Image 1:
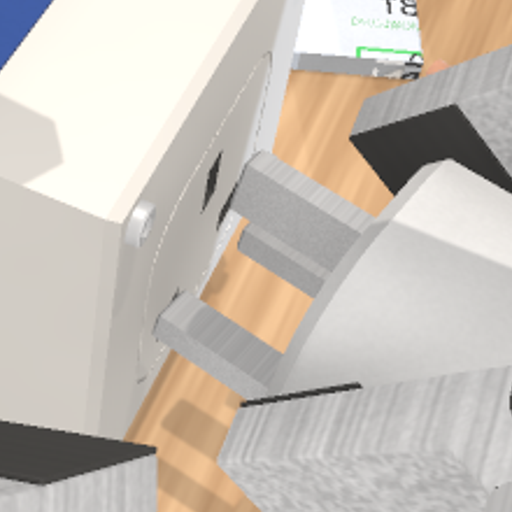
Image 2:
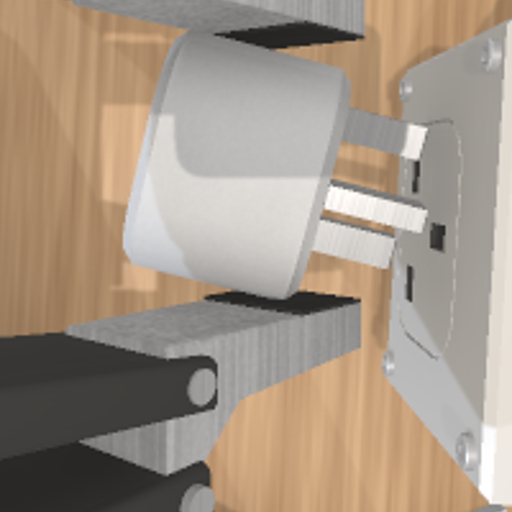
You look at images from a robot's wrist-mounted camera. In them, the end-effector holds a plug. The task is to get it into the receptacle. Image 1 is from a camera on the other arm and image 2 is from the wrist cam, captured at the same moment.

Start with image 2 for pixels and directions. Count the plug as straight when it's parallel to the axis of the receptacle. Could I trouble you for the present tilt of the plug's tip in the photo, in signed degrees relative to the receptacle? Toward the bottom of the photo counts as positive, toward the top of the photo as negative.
+11°

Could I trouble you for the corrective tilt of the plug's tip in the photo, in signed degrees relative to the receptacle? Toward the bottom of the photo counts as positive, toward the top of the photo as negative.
-11°

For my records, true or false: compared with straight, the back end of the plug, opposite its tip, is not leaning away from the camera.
False

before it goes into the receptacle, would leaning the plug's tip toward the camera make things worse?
yes

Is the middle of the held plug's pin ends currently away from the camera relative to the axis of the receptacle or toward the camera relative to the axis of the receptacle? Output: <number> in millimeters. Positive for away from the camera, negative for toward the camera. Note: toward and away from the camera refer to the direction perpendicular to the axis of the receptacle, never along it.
-8

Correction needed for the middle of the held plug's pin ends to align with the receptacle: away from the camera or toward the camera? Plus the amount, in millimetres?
Away, 8 mm

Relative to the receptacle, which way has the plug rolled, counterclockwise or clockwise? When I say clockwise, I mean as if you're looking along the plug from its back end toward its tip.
Clockwise
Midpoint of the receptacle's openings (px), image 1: x=205, y=217
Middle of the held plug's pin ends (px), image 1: x=228, y=218
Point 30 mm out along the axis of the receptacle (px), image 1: x=415, y=300
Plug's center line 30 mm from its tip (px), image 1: x=430, y=345
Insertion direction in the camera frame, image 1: [-0.89, -0.35, 0.29]
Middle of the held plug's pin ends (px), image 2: x=415, y=208
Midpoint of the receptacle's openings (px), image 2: x=425, y=233
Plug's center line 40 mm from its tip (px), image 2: x=201, y=153
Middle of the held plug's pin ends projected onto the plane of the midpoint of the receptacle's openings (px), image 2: x=439, y=209
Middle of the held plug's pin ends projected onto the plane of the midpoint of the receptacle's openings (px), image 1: x=197, y=206

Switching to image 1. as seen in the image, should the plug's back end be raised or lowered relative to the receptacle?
it should be raised.
